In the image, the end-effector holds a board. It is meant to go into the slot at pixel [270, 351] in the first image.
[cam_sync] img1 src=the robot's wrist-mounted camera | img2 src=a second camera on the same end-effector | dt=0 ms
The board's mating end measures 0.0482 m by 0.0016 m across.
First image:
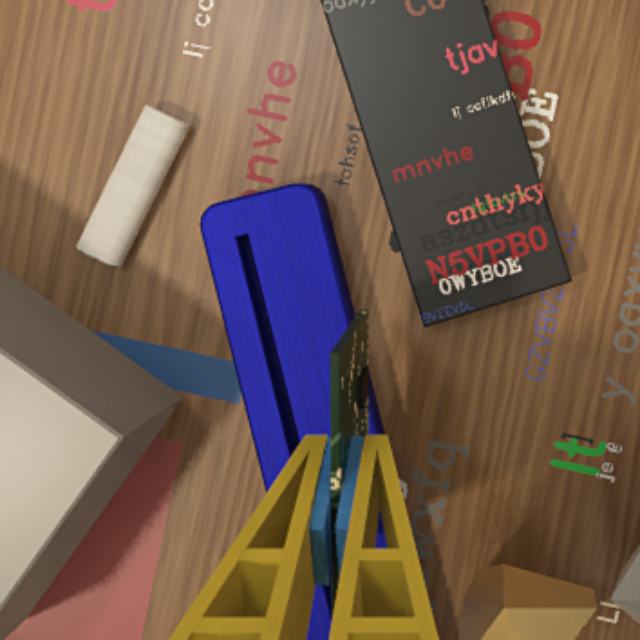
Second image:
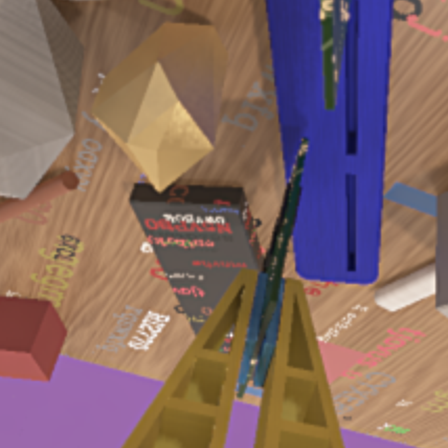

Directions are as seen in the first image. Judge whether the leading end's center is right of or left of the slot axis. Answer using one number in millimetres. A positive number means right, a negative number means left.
20.2
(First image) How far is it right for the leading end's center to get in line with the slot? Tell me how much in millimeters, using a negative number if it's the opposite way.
-20.2
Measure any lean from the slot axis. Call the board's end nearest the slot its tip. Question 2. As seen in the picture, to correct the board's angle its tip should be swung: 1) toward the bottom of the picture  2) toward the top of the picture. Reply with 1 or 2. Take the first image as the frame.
1
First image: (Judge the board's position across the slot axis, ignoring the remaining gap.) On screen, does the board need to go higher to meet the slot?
Yes
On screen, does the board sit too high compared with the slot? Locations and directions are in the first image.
No
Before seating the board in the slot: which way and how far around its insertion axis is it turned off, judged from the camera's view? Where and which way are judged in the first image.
clockwise 14°
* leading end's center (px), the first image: [365, 427]
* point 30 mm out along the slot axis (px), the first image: [231, 379]
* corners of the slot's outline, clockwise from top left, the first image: [235, 237], [247, 234], [304, 464], [293, 467]
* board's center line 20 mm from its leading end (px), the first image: [353, 459]
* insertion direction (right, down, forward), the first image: [0.02, -0.02, 1.00]
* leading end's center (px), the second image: [287, 197]
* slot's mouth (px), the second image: [351, 227]
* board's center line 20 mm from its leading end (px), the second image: [273, 264]
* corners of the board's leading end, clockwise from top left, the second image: [302, 137], [309, 139], [274, 246], [269, 245]
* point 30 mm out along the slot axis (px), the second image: [340, 330]
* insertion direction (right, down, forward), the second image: [0.09, -0.73, 0.67]
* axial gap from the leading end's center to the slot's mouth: 4.5 mm
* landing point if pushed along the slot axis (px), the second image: [289, 182]
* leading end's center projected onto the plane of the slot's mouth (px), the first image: [368, 422]
